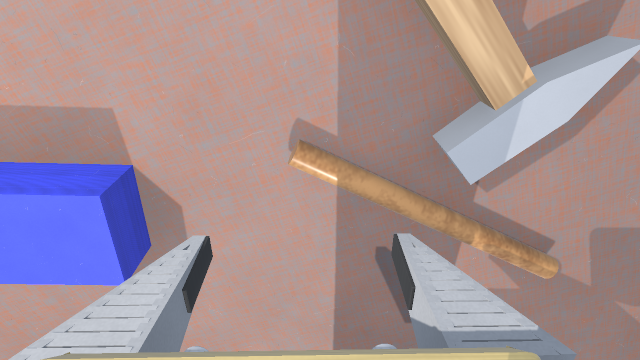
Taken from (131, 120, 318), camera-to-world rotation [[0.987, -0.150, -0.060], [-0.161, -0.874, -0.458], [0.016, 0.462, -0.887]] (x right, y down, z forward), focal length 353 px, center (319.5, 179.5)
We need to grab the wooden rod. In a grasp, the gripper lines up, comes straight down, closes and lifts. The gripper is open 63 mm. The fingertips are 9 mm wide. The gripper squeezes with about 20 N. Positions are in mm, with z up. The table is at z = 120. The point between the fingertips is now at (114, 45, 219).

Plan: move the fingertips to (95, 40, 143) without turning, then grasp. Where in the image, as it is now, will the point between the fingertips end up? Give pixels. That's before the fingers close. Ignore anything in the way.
(274, 169)

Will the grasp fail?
Yes.
